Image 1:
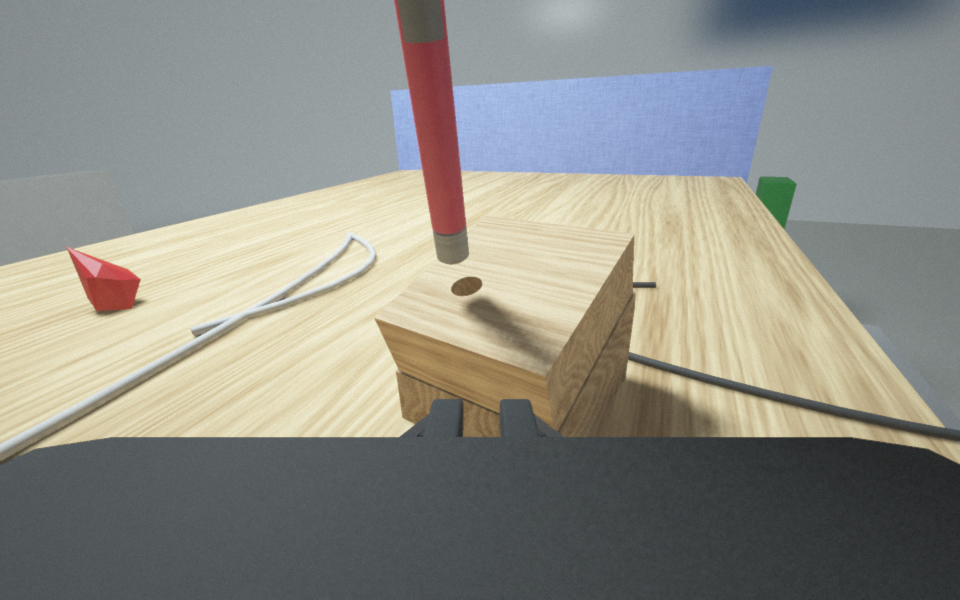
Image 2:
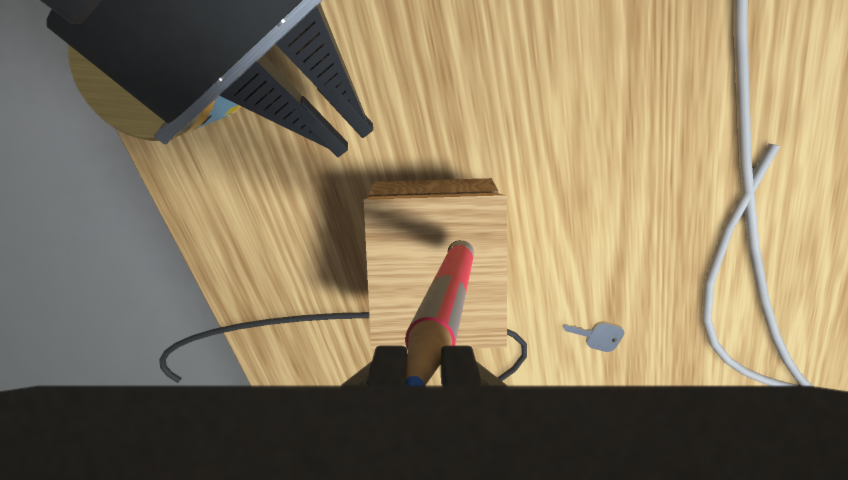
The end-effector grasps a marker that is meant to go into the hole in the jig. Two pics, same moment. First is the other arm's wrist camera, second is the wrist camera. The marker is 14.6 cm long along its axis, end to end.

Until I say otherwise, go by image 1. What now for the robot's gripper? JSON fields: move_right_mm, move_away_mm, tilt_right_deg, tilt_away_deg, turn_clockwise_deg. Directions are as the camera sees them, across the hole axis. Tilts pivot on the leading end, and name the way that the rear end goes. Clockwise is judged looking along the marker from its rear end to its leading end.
{"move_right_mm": 2.0, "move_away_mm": 2.5, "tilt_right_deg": -7, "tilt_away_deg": 6, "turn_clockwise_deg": 0}
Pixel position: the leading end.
[453, 256]
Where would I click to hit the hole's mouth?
[466, 286]
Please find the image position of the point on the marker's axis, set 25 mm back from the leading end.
[445, 199]
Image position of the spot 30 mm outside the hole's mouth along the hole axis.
[449, 223]
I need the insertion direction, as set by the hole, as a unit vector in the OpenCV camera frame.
[0.20, 0.77, 0.60]
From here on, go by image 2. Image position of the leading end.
[461, 252]
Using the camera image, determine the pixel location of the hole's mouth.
[459, 252]
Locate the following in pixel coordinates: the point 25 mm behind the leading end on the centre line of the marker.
[458, 262]
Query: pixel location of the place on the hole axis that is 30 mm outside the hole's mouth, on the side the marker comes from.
[464, 263]
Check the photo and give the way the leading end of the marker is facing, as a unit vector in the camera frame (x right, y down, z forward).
[0.15, -0.16, 0.97]
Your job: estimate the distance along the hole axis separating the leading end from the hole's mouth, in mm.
17.2
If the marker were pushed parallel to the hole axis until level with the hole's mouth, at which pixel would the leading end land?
[459, 246]
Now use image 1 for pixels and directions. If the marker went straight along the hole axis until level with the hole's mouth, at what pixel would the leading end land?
[462, 290]
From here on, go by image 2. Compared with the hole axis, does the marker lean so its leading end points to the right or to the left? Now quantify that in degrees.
9° right
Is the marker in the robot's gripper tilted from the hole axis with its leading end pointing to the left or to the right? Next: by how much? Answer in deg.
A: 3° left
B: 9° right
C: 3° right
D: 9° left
B
